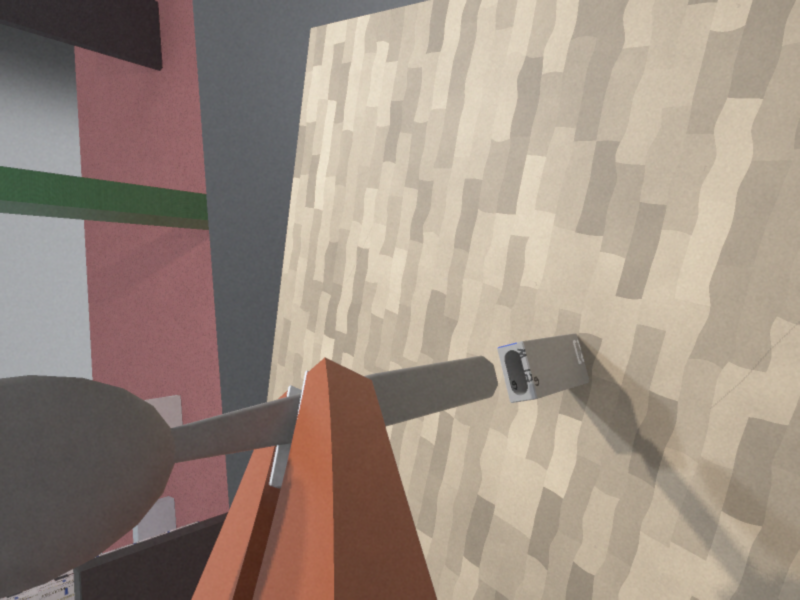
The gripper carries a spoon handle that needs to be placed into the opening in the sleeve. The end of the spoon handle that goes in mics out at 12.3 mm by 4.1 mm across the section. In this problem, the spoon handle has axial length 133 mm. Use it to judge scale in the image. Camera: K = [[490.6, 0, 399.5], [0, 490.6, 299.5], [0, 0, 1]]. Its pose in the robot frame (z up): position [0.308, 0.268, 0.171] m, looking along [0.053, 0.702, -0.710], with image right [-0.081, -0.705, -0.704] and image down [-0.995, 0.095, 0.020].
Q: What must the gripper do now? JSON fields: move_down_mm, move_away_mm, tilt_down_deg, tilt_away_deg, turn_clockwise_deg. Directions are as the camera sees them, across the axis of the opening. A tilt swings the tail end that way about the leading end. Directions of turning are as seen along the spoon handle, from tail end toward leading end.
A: {"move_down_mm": 0.9, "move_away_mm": 0.2, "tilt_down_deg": 0, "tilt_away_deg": 0, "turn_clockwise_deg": 0}
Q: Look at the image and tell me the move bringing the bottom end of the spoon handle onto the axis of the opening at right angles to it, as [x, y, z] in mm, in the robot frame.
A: [-0.9, 0.0, 0.0]
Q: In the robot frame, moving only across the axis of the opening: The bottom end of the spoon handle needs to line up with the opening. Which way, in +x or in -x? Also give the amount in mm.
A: -x, 1 mm
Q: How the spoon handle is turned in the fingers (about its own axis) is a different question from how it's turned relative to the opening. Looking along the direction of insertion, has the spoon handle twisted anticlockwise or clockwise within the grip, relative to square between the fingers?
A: clockwise
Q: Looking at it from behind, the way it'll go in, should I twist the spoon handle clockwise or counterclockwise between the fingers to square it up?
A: counterclockwise
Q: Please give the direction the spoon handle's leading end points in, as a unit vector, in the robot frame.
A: [0.00, 0.00, -1.00]
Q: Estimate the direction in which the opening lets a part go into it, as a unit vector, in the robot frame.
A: [0.00, 0.00, -1.00]
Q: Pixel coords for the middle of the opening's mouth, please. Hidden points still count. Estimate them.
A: [515, 372]
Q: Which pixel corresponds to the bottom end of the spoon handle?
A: [492, 374]
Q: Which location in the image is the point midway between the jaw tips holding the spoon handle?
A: [321, 388]
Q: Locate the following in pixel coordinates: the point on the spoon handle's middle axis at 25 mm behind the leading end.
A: [437, 387]
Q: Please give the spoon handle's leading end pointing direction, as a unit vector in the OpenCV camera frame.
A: [0.70, -0.02, 0.71]
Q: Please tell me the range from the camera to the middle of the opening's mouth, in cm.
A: 15.9 cm
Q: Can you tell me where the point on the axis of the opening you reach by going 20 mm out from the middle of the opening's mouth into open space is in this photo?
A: [478, 381]
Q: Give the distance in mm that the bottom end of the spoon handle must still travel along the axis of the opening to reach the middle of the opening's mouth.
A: 13 mm
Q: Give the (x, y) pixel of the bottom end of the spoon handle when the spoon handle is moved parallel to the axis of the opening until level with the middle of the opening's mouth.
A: [515, 369]
